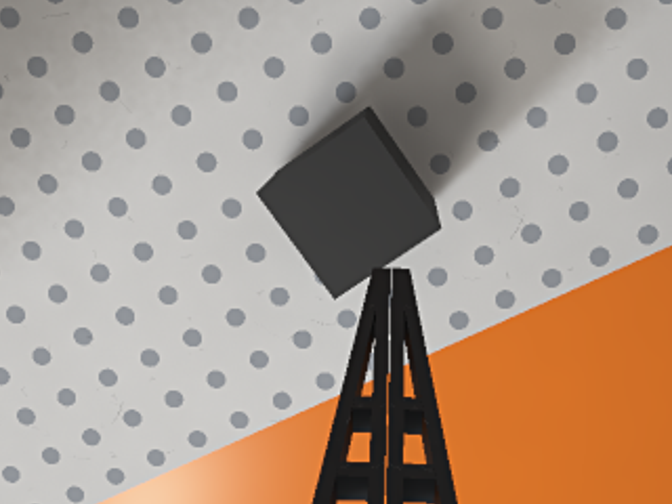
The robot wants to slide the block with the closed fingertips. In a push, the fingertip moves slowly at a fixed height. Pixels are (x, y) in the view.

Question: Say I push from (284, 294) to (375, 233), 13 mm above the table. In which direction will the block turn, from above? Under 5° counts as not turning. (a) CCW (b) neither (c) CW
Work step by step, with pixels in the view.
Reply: In the view, it goes mostly right.
The center of mass is at (353, 196). Projected to the push's height, it's at (355, 190).
The push's line passes below the center of mass.
Pushing right, below the center of mass, turns it counterclockwise.
Answer: a
